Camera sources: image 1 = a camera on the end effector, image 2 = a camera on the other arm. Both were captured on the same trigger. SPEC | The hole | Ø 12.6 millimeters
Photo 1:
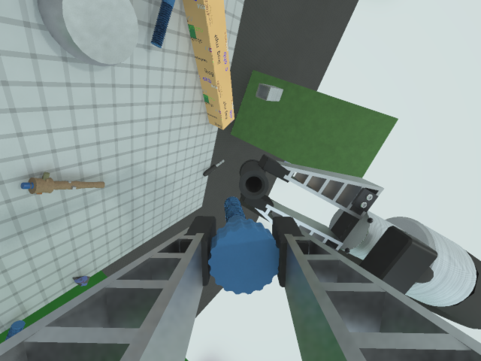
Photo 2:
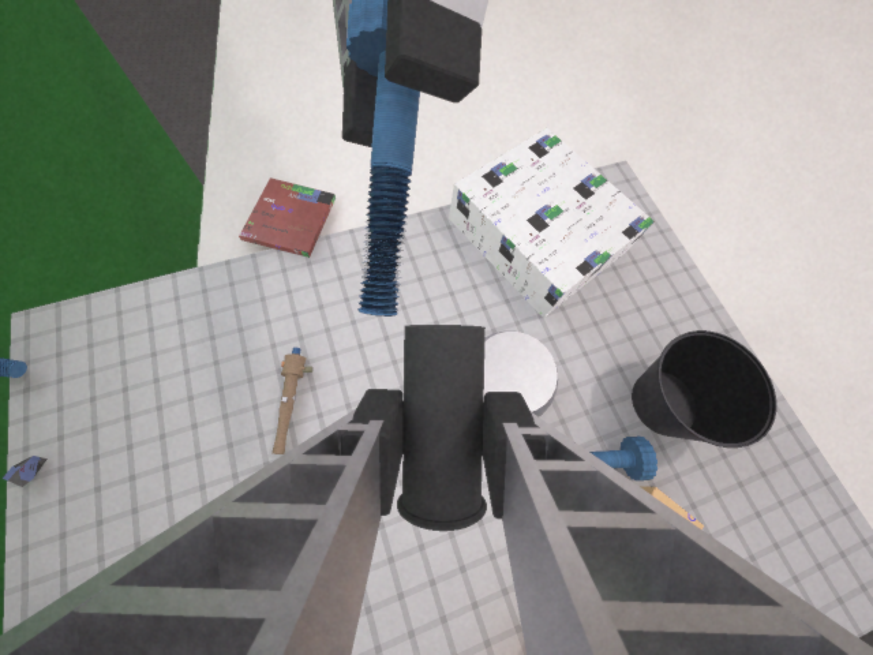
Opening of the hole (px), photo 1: [253, 185]
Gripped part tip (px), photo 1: [232, 203]
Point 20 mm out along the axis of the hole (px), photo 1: [254, 192]
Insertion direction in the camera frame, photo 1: [0.03, -0.23, 0.97]
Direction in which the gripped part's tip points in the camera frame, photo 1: [-0.10, -0.19, 0.98]
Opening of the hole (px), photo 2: [444, 326]
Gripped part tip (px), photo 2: [377, 313]
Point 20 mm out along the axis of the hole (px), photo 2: [445, 252]
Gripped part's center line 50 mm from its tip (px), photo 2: [394, 132]
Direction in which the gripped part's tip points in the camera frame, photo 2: [-0.12, 0.98, 0.16]
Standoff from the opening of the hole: 3.2 mm
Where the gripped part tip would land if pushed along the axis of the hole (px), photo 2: [377, 324]
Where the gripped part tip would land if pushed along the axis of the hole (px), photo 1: [232, 202]
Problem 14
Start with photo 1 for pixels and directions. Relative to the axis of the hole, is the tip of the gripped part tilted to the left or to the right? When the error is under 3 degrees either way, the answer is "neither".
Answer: Left
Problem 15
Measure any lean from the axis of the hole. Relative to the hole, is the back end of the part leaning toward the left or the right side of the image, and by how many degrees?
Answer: Toward the right side, 7.7 degrees
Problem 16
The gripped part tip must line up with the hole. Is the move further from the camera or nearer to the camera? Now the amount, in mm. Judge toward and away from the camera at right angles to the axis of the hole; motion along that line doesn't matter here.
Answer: Nearer, 14.8 mm
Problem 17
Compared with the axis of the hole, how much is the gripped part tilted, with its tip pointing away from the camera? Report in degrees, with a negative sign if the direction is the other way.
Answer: 3.0
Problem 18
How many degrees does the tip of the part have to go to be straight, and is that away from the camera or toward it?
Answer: 3.0°, toward the camera
